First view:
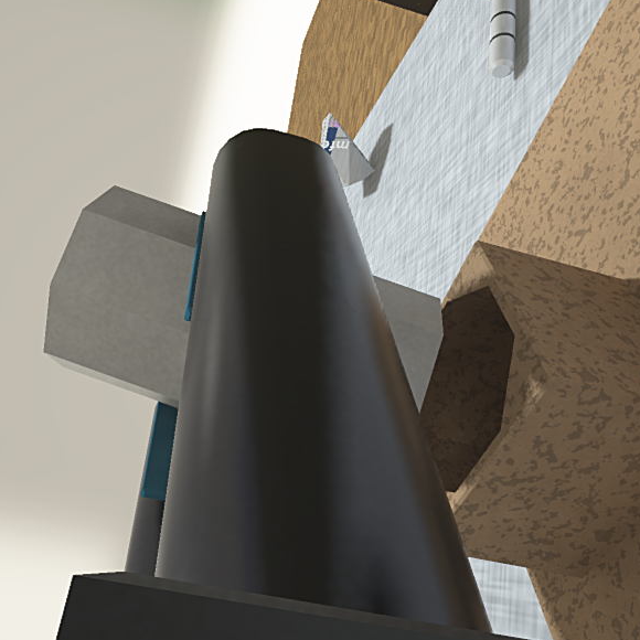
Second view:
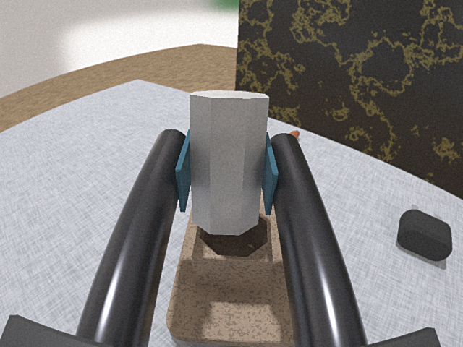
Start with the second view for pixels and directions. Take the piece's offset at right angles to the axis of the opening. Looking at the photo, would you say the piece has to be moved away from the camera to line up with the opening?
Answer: No
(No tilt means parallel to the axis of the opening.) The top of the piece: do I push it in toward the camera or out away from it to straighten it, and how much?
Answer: In toward the camera, 12.6 degrees
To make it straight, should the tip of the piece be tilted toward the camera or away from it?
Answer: The tip should be tilted 12.6° away from the camera.
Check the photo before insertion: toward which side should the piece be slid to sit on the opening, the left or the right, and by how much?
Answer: The right, 4 mm
